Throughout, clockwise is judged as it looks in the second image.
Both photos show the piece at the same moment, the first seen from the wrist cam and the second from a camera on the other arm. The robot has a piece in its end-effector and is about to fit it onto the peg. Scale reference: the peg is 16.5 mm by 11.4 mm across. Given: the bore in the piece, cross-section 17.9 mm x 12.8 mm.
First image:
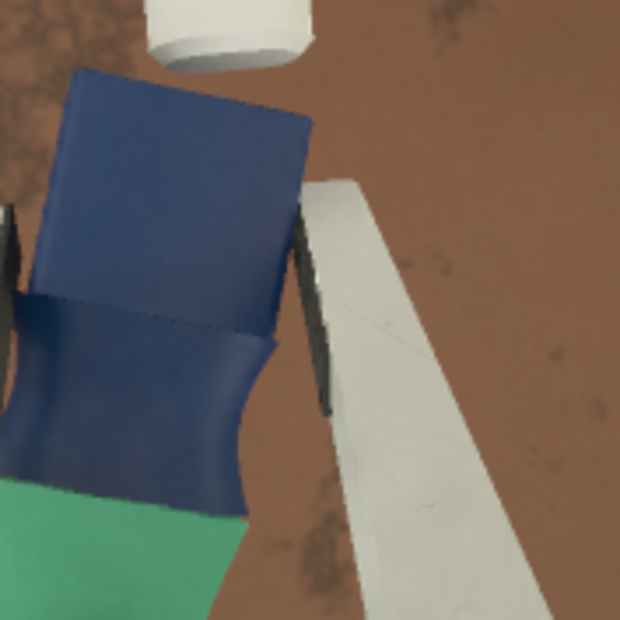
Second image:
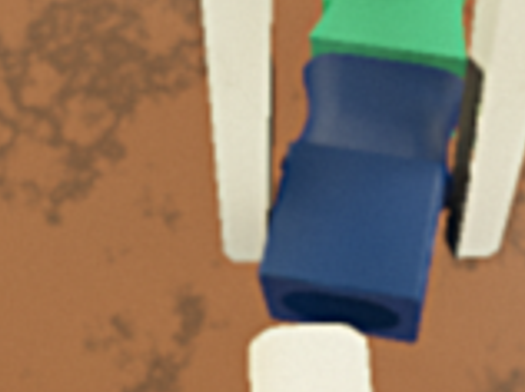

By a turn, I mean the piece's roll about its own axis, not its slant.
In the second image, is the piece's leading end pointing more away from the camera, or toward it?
Toward
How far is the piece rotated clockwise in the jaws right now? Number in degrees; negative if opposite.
-9
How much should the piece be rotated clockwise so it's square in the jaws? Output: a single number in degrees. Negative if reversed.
9
